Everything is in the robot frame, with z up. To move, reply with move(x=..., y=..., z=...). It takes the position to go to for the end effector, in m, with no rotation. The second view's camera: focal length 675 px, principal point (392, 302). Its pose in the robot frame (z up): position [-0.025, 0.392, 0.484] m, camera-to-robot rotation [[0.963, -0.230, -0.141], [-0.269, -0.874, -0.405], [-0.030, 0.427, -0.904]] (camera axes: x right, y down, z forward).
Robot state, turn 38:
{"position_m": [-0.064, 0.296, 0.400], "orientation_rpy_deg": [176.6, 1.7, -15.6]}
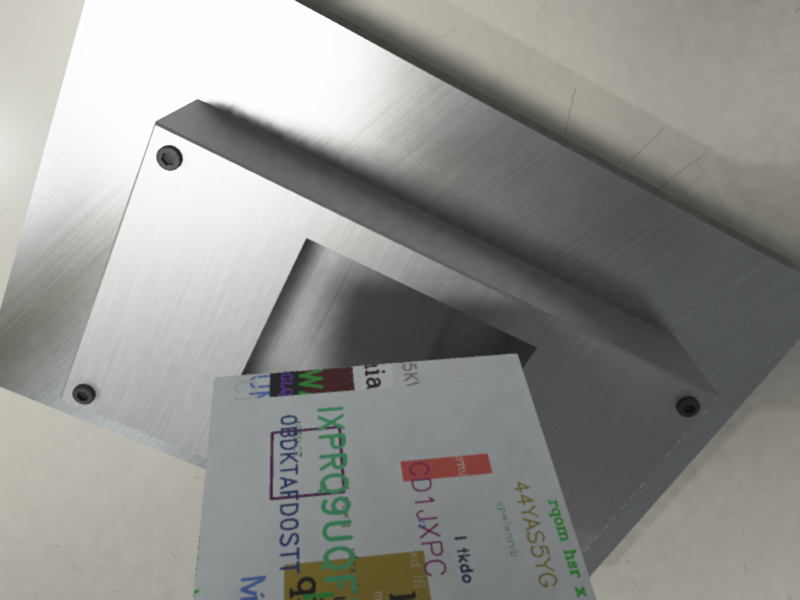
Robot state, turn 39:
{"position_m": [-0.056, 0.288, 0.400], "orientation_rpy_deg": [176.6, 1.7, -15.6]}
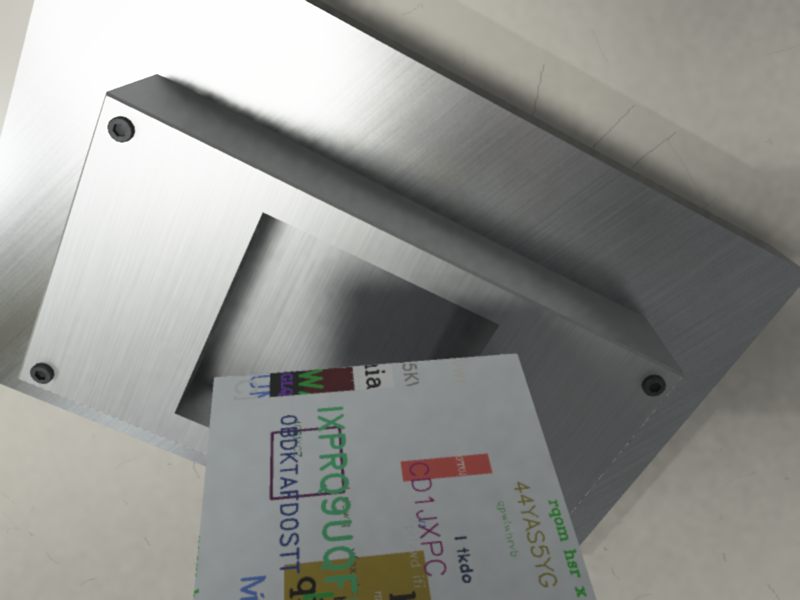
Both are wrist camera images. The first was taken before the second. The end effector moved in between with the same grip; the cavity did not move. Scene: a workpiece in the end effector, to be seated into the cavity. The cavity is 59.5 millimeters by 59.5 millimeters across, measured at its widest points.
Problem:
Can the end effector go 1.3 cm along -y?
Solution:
move(x=-0.056, y=0.275, z=0.400)

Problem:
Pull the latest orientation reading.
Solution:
[176.6, 1.7, -15.6]

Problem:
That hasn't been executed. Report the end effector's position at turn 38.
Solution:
[-0.064, 0.296, 0.400]
